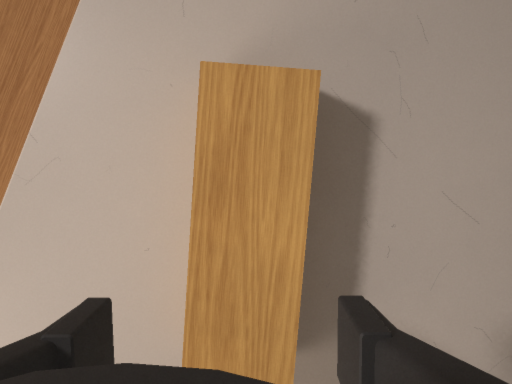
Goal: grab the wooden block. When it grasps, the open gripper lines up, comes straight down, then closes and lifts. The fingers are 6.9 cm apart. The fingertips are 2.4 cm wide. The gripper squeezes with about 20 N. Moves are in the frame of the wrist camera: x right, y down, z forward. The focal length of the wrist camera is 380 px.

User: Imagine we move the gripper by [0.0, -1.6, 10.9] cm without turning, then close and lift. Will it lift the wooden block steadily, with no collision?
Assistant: No
